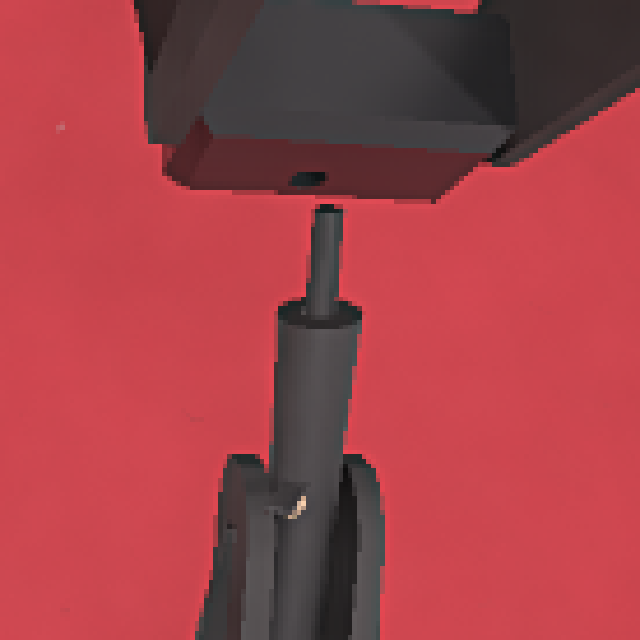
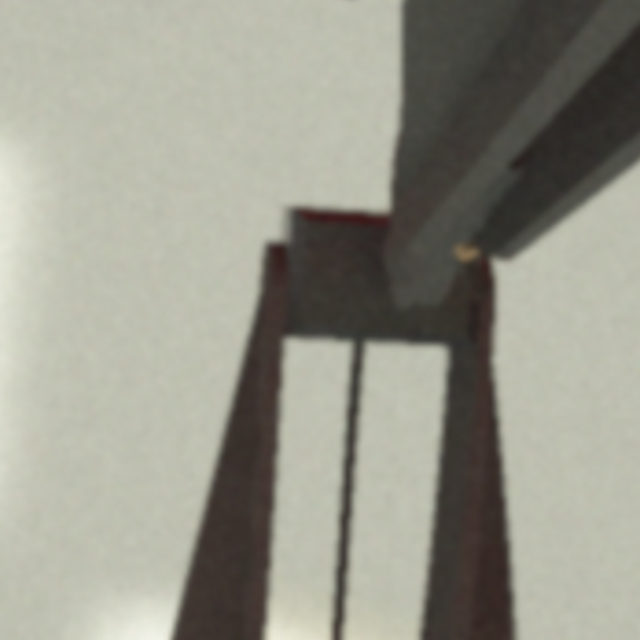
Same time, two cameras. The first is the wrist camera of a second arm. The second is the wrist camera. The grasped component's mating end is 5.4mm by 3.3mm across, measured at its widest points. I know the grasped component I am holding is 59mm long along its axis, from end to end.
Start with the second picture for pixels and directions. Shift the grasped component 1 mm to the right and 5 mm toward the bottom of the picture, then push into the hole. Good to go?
No. That move goes the wrong way. Swing the grasped component's rear end 27.8° toward the bottom of the picture, pivoting on its tip. Turn it 24.2° clockwise, as seen from its rear end. Move the grasped component 1 mm to the right and 5 mm toward the top of the picture. Then guide it straight in.

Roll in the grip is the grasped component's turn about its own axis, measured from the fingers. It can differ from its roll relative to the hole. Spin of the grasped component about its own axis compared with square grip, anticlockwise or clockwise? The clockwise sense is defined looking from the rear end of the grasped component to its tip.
Anticlockwise
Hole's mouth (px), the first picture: (308, 179)
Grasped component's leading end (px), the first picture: (329, 209)
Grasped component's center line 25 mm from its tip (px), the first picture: (310, 418)
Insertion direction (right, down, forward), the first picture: [0.04, -0.98, 0.21]
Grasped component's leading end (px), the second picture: (400, 294)
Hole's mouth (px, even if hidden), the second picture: (401, 261)
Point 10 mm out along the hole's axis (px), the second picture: (414, 265)
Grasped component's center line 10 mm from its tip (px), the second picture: (413, 271)
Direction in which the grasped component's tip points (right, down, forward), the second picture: [-0.03, 0.29, 0.96]
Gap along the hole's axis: 5 mm
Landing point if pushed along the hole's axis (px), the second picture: (394, 291)
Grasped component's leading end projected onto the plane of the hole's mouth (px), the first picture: (327, 165)

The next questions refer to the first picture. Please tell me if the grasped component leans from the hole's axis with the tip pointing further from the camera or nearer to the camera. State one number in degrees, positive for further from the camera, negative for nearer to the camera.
-27.3

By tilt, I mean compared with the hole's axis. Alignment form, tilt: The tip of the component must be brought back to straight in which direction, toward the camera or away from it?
The tip must be brought back 27.3° away from the camera.
